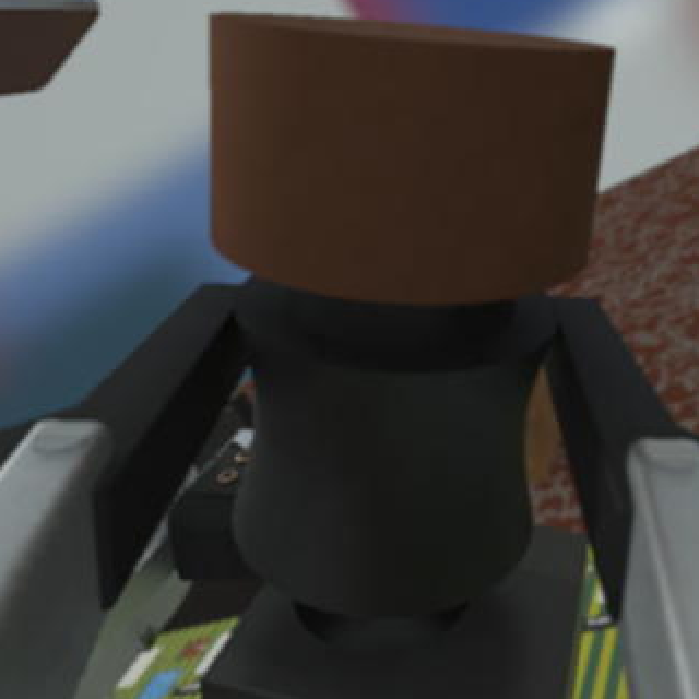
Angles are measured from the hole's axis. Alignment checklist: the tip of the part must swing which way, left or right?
right
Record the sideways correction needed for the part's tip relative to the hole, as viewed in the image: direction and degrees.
Right, 3.5°
